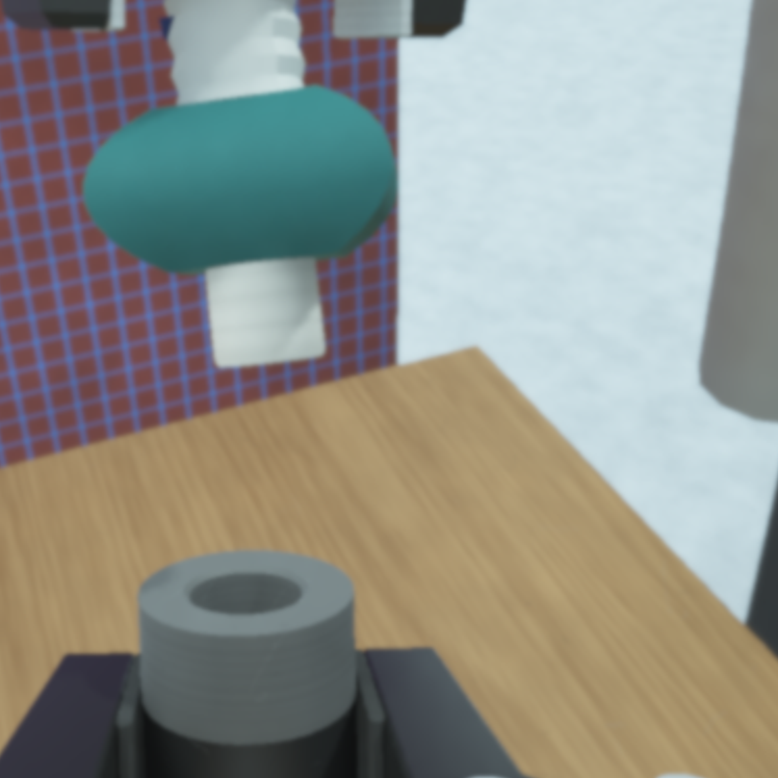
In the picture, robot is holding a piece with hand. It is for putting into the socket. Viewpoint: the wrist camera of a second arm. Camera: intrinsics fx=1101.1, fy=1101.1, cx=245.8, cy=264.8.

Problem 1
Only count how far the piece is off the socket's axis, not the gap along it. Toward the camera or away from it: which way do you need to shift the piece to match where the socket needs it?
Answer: Away

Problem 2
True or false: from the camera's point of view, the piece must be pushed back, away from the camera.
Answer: True

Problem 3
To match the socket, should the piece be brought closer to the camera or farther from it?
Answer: Farther

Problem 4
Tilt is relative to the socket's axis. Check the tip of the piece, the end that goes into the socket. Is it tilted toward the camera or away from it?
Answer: Toward the camera

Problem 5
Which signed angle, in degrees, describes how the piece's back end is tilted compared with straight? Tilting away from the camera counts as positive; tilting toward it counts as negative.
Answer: +9°

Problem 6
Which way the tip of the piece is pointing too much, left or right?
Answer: It points too much to the right.

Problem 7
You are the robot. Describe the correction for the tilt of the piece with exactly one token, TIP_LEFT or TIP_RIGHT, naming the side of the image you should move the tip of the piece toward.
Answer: TIP_LEFT

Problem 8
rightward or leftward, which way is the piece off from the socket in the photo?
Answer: rightward

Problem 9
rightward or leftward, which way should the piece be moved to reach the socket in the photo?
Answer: leftward

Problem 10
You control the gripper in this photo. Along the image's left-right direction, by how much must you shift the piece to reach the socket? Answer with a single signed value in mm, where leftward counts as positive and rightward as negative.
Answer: +3.4 mm
